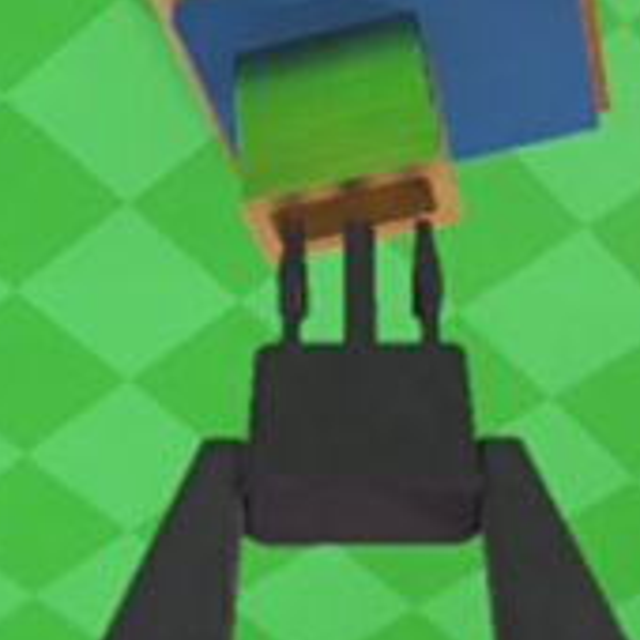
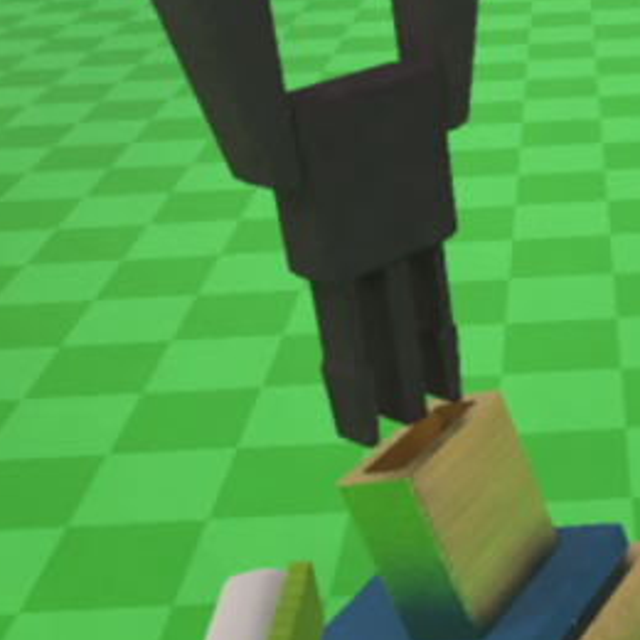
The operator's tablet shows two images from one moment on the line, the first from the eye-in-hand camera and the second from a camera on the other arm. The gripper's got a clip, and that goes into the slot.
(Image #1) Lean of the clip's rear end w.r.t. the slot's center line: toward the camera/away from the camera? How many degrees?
16 degrees toward

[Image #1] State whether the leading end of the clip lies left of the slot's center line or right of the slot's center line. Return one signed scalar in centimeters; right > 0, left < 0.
0.03

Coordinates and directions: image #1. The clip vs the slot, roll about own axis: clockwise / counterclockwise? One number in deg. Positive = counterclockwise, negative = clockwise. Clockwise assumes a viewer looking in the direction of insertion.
-14

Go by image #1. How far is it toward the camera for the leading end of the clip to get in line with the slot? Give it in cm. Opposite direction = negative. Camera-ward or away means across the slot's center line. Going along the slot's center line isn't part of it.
0.22

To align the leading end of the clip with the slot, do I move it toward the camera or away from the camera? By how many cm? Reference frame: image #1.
0.22 cm toward

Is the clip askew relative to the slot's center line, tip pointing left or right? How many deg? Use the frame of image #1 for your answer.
4 degrees right
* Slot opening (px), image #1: (353, 212)
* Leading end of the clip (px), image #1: (359, 241)
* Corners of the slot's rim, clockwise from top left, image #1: (264, 211), (428, 173), (440, 212), (282, 248)
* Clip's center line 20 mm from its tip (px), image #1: (360, 337)
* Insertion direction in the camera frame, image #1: [-0.10, -0.73, 0.68]
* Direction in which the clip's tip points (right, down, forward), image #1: [0.00, -0.52, 0.86]
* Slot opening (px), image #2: (421, 436)
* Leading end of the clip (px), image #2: (401, 417)
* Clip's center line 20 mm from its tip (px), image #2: (382, 294)
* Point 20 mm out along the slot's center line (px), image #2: (369, 316)
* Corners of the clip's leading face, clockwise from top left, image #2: (336, 435), (428, 387), (463, 399), (371, 449)
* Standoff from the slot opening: 0.35 cm
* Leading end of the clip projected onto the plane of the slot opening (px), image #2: (410, 437)
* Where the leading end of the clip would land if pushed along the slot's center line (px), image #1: (356, 221)

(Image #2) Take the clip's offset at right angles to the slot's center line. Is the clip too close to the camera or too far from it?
Too far

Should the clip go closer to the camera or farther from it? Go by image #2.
Closer
